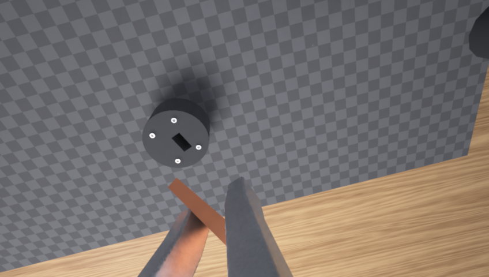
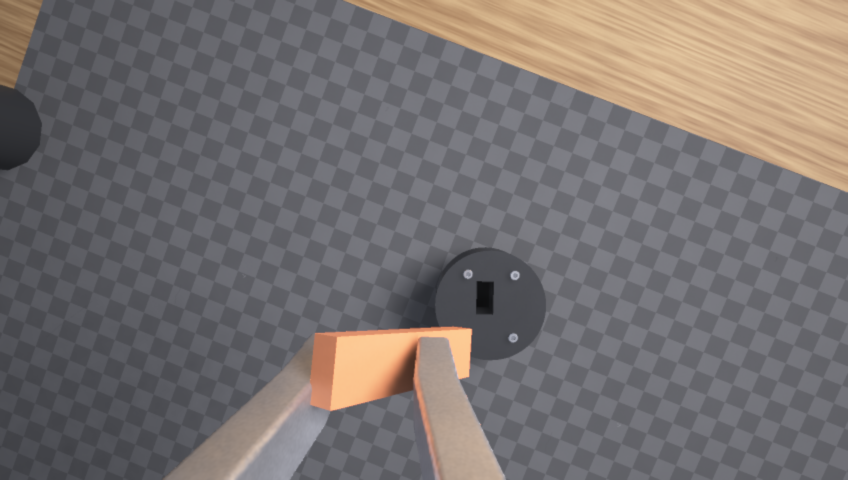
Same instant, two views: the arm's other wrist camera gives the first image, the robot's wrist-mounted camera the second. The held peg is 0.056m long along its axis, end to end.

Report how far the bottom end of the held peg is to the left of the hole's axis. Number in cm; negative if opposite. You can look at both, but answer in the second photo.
1.46
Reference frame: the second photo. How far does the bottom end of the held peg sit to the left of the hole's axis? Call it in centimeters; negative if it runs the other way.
1.46
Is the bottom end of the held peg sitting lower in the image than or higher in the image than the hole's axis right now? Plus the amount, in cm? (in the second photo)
Lower, 0.35 cm
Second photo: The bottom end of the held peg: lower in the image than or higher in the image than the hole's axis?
Lower
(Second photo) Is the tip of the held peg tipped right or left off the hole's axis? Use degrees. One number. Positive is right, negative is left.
32
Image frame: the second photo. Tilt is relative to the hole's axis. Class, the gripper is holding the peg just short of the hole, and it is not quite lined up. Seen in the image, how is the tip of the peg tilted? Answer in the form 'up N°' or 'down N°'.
down 10°
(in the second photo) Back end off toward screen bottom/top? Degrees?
Toward screen top, 10°
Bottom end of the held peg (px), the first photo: (180, 189)
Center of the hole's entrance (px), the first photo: (181, 142)
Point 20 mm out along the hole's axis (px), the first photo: (178, 155)
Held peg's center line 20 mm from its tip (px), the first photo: (198, 205)
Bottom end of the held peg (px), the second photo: (460, 351)
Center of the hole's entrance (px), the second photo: (484, 297)
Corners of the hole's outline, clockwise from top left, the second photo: (476, 281), (494, 281), (493, 314), (475, 314)
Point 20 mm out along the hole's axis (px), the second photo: (489, 306)
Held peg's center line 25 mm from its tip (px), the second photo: (413, 357)
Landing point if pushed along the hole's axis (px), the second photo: (453, 305)
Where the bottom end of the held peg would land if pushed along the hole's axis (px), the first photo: (192, 129)
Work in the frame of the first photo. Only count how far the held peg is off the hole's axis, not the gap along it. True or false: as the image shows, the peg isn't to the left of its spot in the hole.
True
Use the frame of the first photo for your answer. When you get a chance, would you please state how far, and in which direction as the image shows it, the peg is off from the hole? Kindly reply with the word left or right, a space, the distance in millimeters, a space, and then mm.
right 6.1 mm
